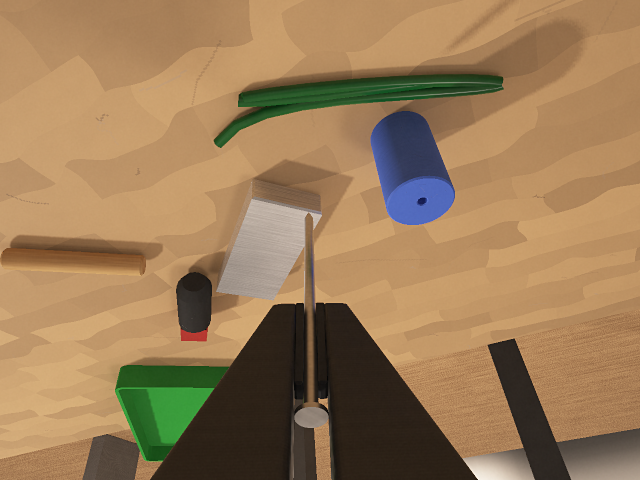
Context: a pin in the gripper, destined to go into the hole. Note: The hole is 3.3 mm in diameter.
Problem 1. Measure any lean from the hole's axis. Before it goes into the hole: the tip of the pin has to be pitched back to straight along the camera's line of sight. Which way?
Toward the lens
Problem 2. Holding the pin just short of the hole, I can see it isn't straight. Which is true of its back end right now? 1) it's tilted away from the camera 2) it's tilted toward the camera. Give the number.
2
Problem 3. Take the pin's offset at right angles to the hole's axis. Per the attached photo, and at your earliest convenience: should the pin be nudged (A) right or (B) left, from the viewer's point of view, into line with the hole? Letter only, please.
A
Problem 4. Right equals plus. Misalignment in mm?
-37.7 mm
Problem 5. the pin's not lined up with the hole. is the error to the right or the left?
to the left
